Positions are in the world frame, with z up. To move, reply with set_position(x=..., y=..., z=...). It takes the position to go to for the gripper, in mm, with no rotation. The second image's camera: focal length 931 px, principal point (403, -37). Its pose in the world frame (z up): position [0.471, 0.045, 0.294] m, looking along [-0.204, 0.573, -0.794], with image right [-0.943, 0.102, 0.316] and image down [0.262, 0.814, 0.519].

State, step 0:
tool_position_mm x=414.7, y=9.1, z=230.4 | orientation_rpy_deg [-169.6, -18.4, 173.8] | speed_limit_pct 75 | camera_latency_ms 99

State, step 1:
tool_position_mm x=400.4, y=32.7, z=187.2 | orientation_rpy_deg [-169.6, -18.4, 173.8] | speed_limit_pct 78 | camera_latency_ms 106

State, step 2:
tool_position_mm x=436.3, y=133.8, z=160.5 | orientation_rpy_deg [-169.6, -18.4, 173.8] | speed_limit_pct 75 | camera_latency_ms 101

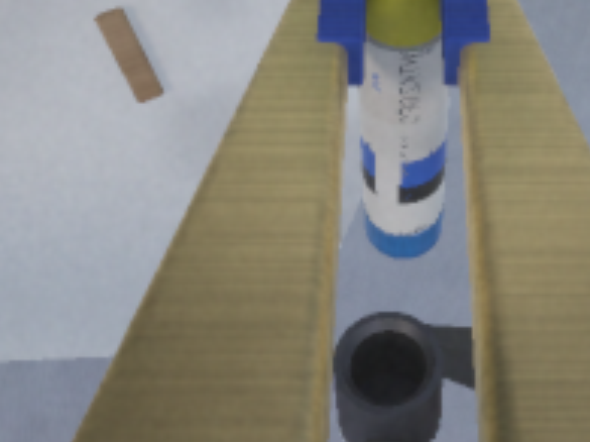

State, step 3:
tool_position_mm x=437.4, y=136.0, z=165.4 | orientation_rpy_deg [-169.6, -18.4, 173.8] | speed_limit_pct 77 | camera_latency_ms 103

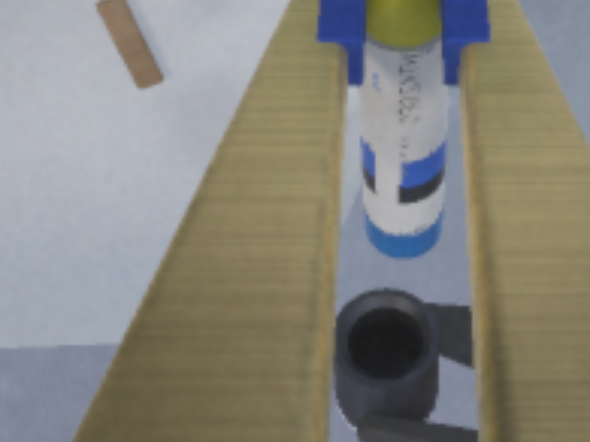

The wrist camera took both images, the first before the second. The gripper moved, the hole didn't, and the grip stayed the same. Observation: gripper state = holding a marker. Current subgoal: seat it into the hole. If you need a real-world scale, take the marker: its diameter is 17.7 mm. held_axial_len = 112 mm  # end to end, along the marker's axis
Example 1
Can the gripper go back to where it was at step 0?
set_position(x=414.7, y=9.1, z=230.4)
